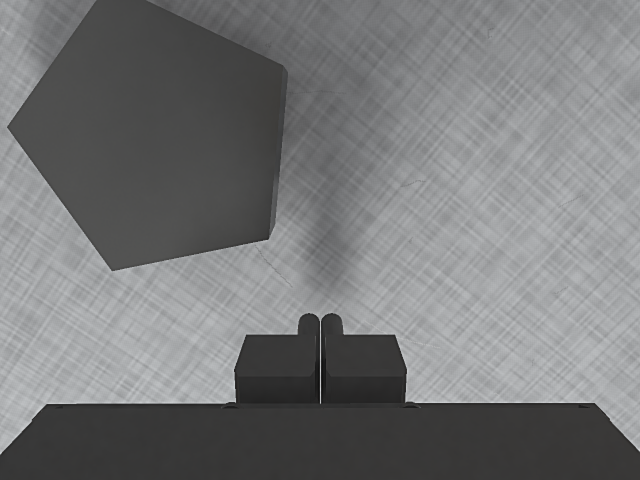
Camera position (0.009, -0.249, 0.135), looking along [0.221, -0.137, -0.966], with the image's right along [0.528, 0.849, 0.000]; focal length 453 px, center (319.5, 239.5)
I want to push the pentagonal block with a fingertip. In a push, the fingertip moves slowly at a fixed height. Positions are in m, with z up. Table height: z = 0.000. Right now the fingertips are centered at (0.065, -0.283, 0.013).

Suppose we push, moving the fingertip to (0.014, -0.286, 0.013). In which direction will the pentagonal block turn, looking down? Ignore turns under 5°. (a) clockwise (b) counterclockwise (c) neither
c

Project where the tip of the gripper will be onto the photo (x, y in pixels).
(213, 209)

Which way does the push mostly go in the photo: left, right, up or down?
up

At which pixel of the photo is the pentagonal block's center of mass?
(167, 141)
